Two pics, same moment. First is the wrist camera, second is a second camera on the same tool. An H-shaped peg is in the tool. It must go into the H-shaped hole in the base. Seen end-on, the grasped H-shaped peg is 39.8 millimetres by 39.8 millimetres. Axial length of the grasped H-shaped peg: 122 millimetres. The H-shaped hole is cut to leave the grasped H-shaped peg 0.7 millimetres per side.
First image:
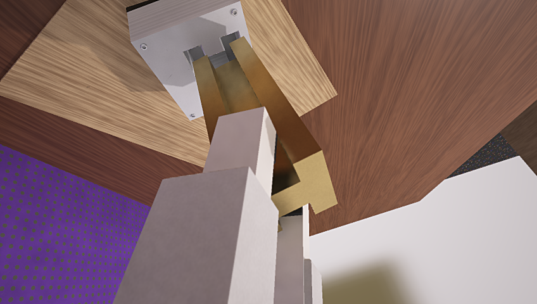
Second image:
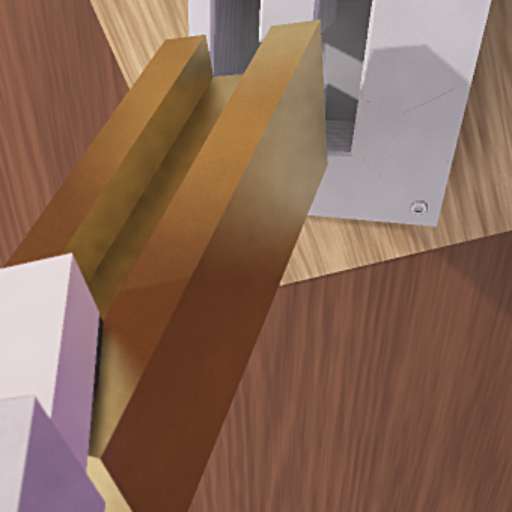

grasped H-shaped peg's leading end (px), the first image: (230, 73)
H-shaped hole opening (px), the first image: (219, 64)
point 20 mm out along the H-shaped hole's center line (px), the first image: (226, 81)
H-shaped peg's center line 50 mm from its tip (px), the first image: (246, 109)
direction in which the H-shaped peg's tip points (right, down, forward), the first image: [-0.30, -0.65, 0.70]
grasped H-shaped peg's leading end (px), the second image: (248, 103)
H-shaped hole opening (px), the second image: (283, 77)
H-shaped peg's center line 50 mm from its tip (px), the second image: (182, 225)
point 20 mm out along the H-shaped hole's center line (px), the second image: (263, 97)
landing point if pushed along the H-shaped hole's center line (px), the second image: (264, 86)
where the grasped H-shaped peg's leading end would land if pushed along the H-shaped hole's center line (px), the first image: (225, 59)
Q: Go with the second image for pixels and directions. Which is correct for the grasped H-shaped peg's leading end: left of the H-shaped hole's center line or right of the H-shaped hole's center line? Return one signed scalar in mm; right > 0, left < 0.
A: -4.7
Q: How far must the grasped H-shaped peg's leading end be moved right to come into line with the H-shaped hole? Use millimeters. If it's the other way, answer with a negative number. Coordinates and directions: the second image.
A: +4.7
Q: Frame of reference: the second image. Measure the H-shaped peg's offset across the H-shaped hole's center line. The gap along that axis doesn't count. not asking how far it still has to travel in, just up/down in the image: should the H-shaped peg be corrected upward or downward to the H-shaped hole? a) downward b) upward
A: b
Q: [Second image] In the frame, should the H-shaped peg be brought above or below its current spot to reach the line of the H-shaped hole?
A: Above
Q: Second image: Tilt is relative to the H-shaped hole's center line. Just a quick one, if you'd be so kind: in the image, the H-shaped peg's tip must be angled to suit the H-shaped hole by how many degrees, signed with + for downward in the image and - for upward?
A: +16°
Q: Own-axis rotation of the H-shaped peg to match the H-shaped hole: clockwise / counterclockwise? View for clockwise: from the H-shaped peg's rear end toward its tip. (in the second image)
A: clockwise
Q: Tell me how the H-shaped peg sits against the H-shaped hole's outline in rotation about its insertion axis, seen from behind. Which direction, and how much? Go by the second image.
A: Counterclockwise, 5 degrees
